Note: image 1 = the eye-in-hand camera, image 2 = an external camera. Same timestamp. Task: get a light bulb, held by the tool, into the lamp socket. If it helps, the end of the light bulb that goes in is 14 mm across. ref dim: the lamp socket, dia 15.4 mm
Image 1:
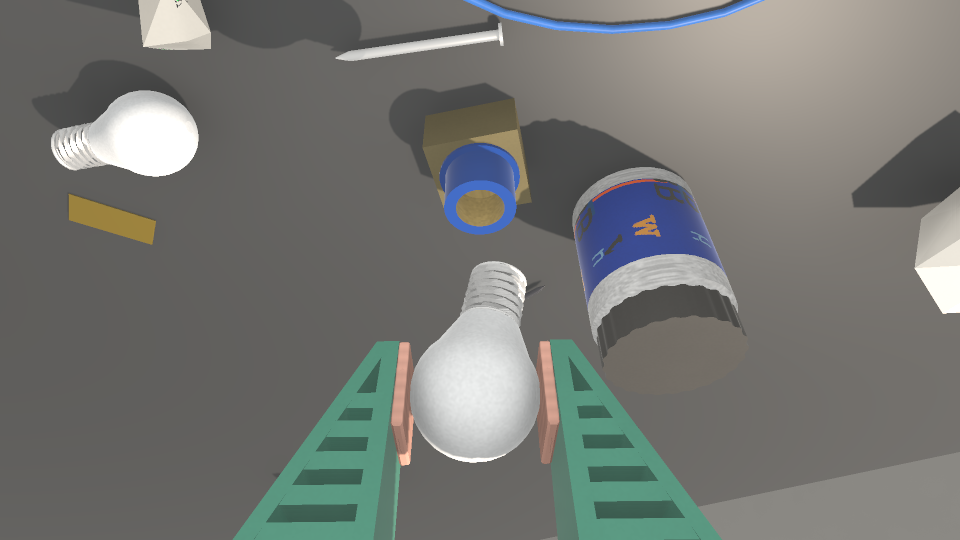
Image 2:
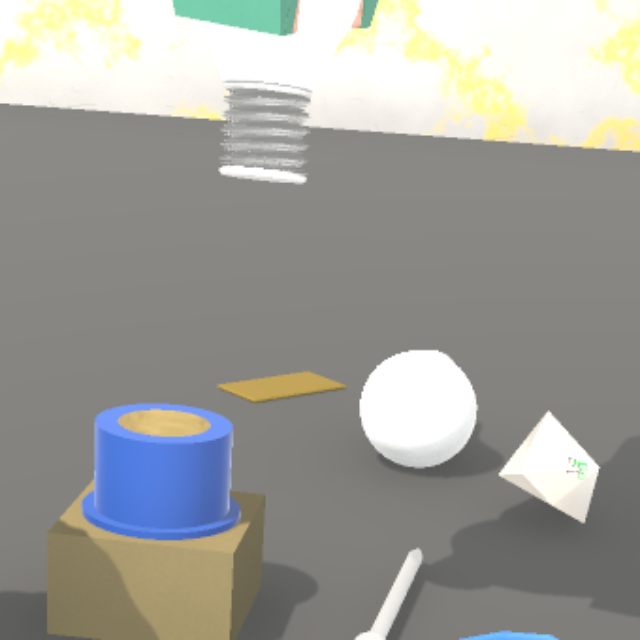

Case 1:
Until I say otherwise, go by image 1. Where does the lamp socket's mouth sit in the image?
[480, 208]
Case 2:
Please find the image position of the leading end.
[498, 278]
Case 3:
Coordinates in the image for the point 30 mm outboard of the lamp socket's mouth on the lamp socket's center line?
[481, 280]
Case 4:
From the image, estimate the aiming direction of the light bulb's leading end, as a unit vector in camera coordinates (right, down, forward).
[0.18, -0.77, 0.62]
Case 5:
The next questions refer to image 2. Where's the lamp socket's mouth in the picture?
[164, 422]
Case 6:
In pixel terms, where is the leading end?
[263, 178]
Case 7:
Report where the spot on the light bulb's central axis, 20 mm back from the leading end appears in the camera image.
[270, 46]
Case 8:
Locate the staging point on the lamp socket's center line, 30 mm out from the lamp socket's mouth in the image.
[169, 247]
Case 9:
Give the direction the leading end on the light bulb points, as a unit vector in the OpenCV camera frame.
[-0.09, 0.98, 0.17]
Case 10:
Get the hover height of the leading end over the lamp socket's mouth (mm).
44.2 mm
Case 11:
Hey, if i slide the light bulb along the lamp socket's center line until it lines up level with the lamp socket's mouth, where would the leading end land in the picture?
[249, 446]
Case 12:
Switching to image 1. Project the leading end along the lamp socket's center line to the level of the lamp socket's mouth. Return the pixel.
[493, 164]
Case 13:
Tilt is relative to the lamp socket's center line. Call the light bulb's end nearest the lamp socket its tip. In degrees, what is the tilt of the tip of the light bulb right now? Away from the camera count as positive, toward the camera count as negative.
-4°
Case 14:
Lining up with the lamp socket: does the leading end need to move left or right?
left
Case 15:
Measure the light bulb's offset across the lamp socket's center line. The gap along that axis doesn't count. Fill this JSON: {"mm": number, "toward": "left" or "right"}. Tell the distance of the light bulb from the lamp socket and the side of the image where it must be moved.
{"mm": 4.5, "toward": "left"}
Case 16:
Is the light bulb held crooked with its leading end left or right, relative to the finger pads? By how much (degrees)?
right, 11 deg
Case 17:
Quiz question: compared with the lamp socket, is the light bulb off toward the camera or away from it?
Toward it
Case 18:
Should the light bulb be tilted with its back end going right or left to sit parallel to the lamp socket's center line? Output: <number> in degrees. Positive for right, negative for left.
11
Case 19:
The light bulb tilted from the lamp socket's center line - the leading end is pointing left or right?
right
